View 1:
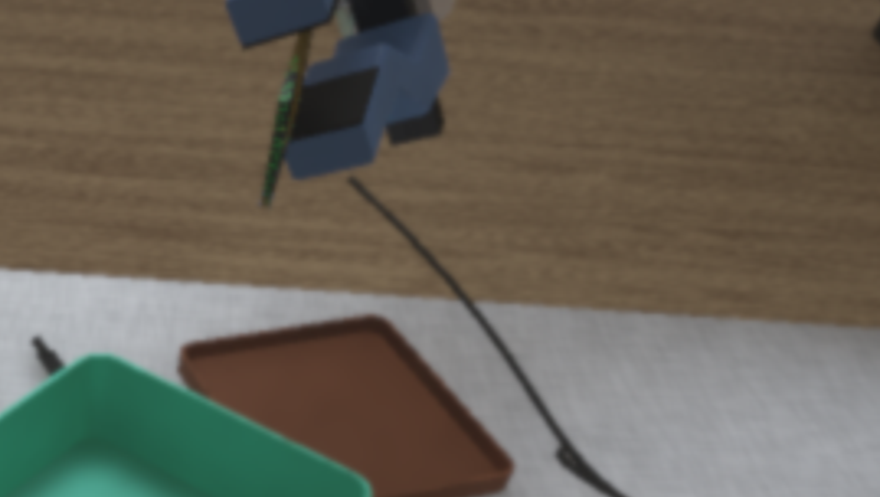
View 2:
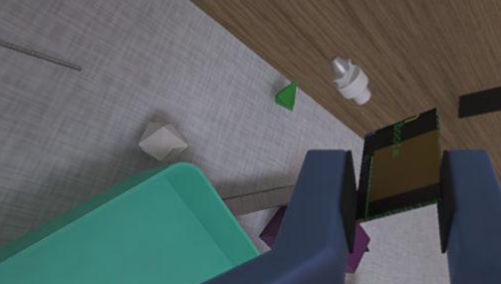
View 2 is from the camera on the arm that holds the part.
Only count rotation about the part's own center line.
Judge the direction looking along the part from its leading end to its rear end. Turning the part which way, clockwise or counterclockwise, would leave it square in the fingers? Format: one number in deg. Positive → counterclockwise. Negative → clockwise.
+27.7

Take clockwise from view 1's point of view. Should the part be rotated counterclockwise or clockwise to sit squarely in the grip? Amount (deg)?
27.7° counterclockwise

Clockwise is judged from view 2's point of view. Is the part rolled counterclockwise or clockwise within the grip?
counterclockwise
